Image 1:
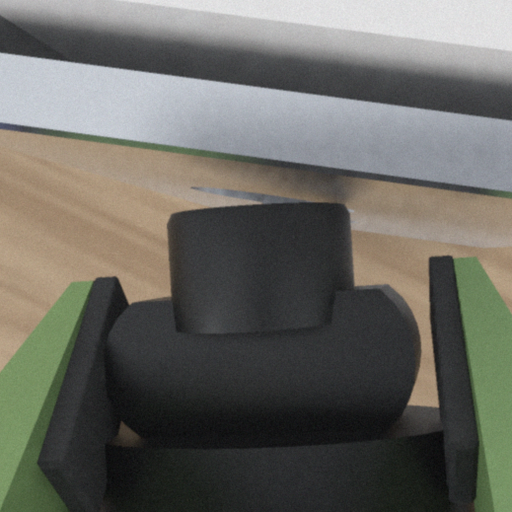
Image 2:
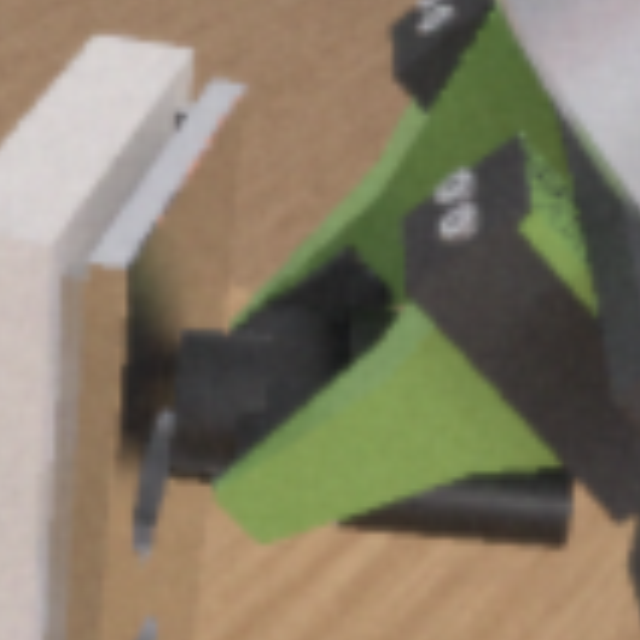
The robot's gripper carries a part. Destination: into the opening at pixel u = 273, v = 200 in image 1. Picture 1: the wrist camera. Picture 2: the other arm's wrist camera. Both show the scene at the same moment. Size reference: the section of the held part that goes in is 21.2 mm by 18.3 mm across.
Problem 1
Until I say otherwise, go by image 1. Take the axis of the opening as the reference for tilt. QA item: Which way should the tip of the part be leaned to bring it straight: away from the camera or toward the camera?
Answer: The tip should be leaned 2° toward the camera.

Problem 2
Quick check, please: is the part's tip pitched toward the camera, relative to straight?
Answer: No

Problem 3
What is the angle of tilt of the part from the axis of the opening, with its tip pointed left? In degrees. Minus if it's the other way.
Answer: 11

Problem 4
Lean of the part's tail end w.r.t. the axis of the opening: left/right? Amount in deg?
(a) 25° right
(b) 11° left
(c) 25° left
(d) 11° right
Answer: d

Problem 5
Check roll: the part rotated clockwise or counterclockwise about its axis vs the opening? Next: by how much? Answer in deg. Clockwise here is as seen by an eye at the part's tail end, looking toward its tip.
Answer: 7° counterclockwise

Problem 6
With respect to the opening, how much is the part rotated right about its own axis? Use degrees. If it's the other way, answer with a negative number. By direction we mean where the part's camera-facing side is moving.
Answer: -7

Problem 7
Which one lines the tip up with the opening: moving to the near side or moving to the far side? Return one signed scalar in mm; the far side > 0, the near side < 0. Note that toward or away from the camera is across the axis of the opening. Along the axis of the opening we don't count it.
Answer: 13.4

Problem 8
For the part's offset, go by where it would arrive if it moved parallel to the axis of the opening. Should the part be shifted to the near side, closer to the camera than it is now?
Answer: No

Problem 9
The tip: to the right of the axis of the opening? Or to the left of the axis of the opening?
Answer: left
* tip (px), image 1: [259, 210]
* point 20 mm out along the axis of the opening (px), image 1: [249, 368]
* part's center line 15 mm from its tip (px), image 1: [268, 359]
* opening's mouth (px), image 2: [153, 482]
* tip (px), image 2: [175, 396]
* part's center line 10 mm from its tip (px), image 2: [253, 404]
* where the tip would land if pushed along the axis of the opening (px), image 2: [161, 394]
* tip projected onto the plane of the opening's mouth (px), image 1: [261, 191]

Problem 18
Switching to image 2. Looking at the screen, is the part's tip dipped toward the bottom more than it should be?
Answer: Yes

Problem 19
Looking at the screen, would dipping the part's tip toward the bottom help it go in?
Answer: No
